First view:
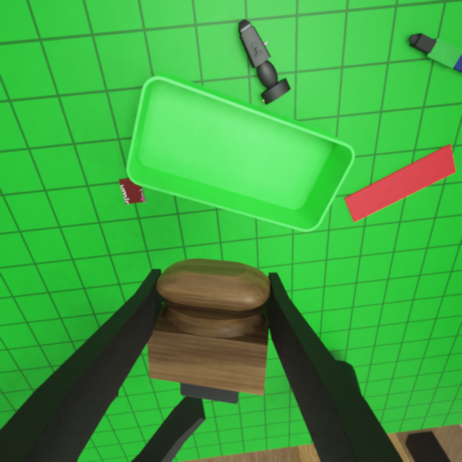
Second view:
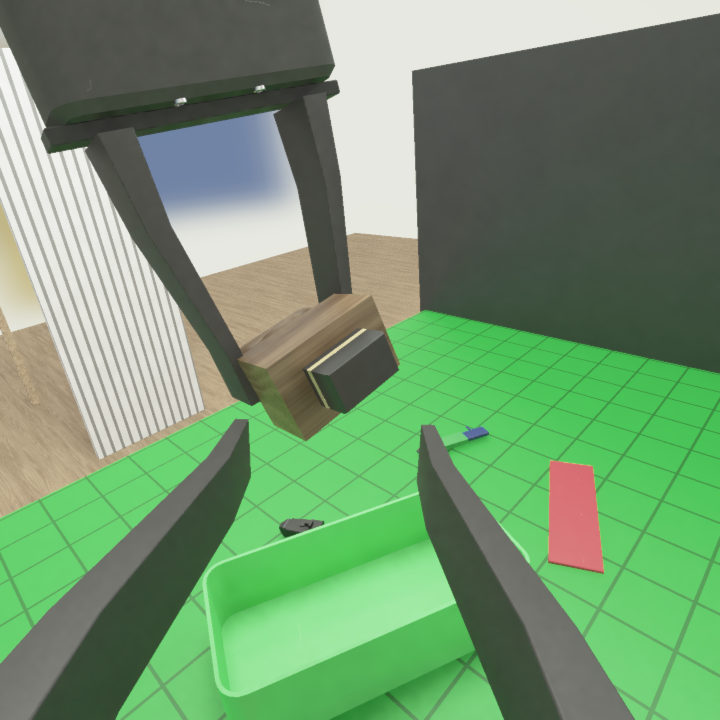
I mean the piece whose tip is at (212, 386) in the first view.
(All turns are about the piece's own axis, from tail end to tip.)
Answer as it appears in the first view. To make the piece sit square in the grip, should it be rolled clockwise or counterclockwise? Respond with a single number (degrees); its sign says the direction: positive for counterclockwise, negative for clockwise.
9
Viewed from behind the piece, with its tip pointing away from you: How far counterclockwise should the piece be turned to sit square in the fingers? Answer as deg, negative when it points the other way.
9
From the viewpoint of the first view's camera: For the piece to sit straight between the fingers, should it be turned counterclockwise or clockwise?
Counterclockwise
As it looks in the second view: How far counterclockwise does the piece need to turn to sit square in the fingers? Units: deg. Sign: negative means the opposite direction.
-9
